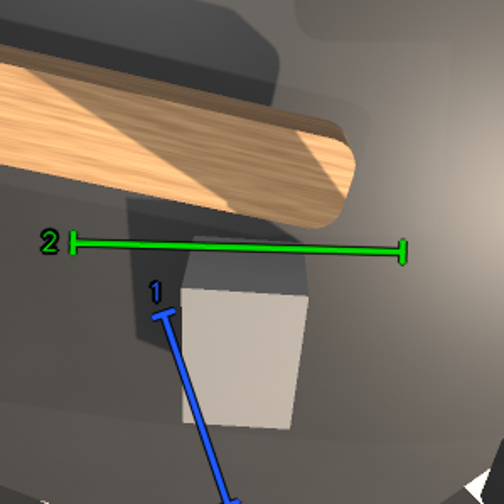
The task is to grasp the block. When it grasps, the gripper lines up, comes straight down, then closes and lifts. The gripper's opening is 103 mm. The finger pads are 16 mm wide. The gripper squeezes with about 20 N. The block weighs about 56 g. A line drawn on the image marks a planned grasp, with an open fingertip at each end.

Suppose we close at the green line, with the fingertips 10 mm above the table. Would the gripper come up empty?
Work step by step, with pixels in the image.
Open fingertips: (73, 242) and (402, 252)
Way in: clear.
The fingers overlap it by 22 mm from their tips.
Width at the pads: 35 mm
Once gripped, the pads press on it head-on.
Weight: about 56 g
Center of mass: (242, 333), 26 mm horizontally from the middle of where it's gripped
The pads can hold that.
Answer: No.
